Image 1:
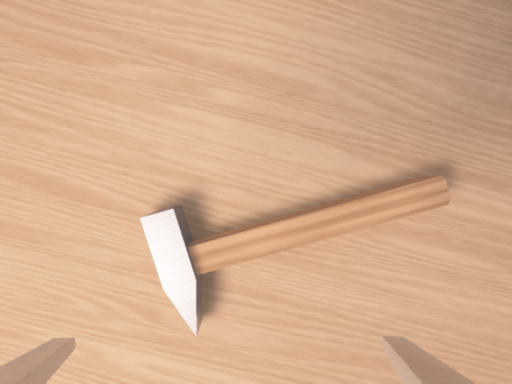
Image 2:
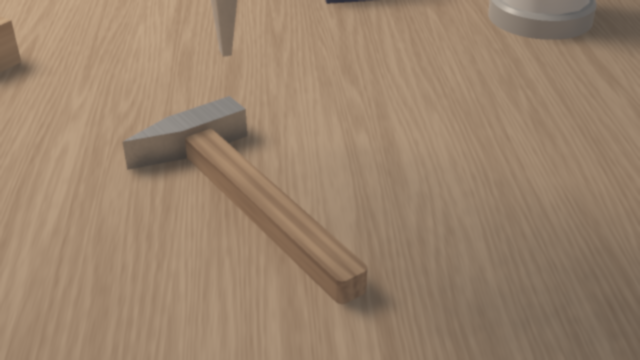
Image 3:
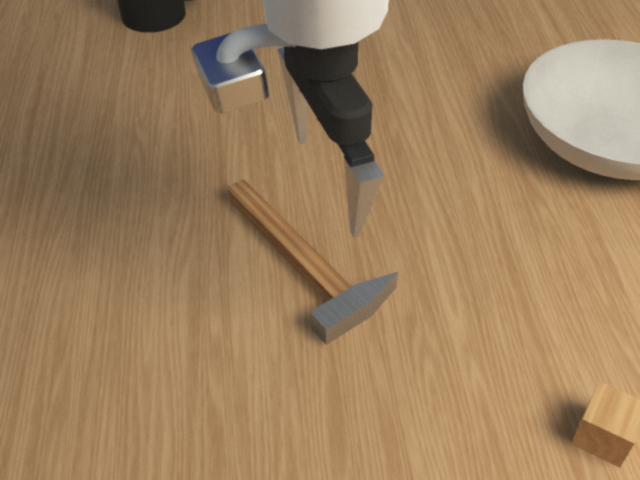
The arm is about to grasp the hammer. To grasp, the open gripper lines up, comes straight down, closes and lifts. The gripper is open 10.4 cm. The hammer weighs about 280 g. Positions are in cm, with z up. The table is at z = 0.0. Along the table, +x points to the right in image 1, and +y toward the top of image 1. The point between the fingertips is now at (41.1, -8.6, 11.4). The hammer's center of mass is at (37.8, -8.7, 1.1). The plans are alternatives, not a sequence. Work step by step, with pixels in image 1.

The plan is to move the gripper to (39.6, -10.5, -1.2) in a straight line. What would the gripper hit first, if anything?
Path of the gripper's tip: (228, 342) to (223, 268)
Height above the table: 11.4 cm to -1.2 cm
After 11.6 cm, a finger hits the table at (304, 273).
Answer: The table

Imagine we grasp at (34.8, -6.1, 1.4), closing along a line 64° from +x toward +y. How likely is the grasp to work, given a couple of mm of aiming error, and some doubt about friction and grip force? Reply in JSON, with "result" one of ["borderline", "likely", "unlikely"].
Open fingertips: (113, 286) and (178, 144)
Their height above the table: 1.4 cm
Way in: clear.
The fingers overlap it by 0.7 cm from their tips.
They meet a corner or a slope.
That's too steep for friction to hold.
Answer: {"result": "unlikely"}
